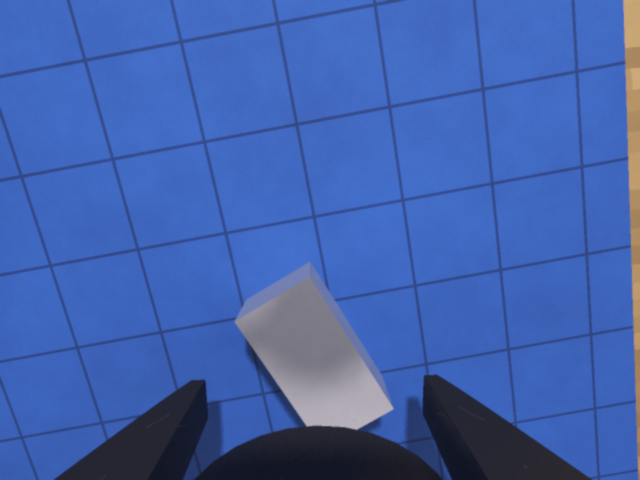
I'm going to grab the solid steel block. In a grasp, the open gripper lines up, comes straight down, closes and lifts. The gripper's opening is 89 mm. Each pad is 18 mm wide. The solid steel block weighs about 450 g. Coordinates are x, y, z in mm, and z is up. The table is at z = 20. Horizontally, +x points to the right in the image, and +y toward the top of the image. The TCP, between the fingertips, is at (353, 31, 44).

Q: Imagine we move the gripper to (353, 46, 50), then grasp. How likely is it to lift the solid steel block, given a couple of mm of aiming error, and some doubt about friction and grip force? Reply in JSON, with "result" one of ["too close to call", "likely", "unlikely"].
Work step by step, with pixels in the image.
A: Open fingertips: (199, 374) and (429, 370)
Their height above the table: 30 mm
Way in: clear.
Between the pads: nothing. They close 5 mm short of it.
Answer: {"result": "unlikely"}

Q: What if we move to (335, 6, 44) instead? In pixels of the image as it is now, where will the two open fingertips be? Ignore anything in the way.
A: (167, 453) and (378, 448)
